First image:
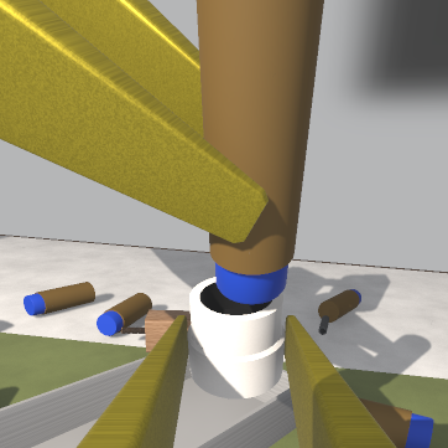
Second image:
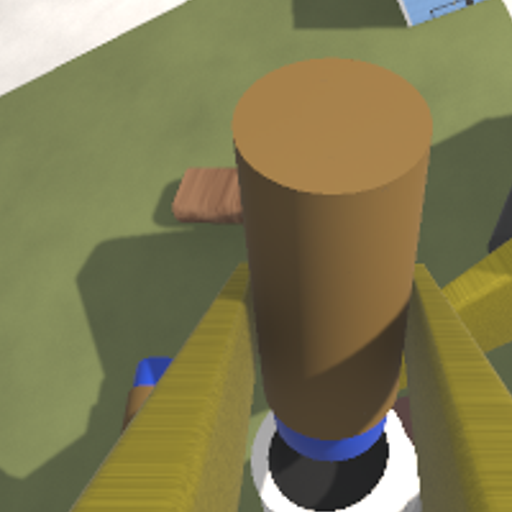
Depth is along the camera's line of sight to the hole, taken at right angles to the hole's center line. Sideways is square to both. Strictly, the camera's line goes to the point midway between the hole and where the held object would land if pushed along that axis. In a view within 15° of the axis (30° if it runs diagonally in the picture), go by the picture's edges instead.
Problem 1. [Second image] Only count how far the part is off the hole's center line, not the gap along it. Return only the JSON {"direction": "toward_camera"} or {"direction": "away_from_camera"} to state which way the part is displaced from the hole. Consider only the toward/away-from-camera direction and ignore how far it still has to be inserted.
{"direction": "away_from_camera"}
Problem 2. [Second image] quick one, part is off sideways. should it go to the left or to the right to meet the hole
to the left
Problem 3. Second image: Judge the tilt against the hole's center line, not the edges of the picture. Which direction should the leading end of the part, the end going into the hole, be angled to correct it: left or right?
right
